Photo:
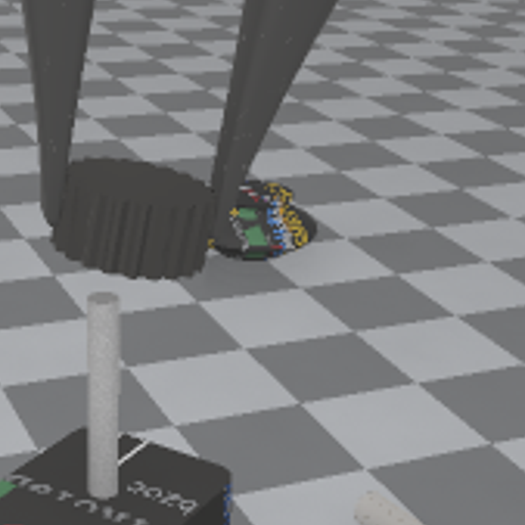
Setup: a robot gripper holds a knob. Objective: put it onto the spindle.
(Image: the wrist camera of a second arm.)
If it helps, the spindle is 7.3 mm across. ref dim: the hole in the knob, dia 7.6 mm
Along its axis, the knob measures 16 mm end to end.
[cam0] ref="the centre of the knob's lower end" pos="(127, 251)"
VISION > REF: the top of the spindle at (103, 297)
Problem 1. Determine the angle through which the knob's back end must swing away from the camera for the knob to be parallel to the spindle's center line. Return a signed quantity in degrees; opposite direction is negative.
-2
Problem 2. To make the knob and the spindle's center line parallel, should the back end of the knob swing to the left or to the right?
left
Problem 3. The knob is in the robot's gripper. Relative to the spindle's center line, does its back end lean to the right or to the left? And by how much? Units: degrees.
right, 9 degrees
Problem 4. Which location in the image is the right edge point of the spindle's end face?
(119, 297)
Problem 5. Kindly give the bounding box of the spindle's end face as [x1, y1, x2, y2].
[87, 291, 119, 304]
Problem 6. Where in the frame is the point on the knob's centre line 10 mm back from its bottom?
(135, 209)
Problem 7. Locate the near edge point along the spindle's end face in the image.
(103, 304)
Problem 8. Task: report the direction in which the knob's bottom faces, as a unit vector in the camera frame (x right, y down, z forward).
[-0.19, 0.92, 0.33]
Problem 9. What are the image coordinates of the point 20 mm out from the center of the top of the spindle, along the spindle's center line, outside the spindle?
(103, 215)
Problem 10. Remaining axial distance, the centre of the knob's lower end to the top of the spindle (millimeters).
12.6 mm
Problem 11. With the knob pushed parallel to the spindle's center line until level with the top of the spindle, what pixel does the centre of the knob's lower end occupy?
(127, 303)
